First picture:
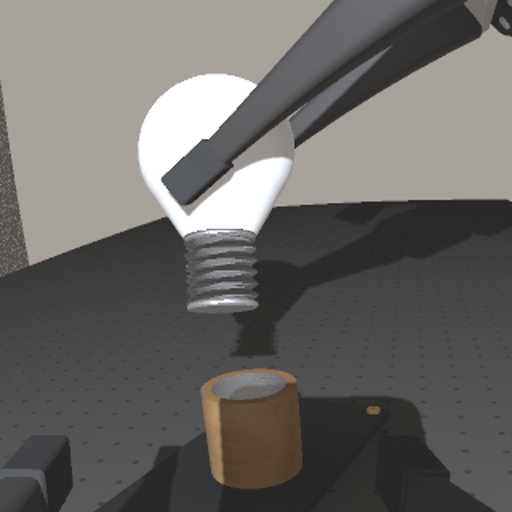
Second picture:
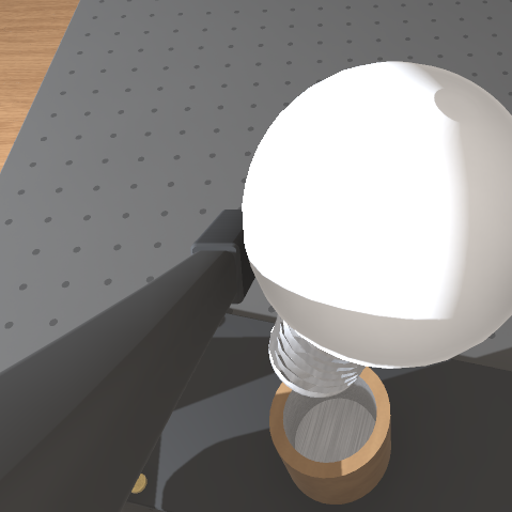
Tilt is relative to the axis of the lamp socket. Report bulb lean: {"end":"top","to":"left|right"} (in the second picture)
{"end":"top","to":"right"}
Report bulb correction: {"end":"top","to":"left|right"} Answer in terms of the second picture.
{"end":"top","to":"left"}
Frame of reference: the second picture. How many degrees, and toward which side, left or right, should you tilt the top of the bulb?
20 degrees, left
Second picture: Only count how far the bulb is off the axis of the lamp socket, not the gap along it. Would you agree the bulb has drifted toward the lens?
No
